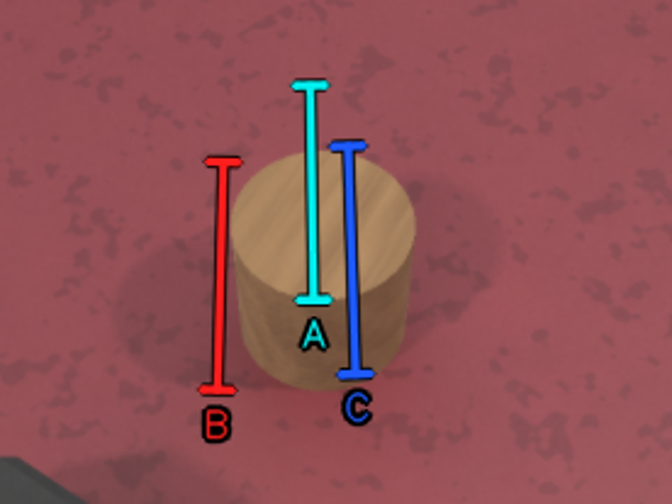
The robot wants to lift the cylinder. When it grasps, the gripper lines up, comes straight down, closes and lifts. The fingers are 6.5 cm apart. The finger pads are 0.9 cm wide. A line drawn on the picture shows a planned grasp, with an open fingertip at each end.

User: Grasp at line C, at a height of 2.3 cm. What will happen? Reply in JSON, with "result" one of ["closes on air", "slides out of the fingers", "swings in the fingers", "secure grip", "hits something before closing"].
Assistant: {"result": "secure grip"}
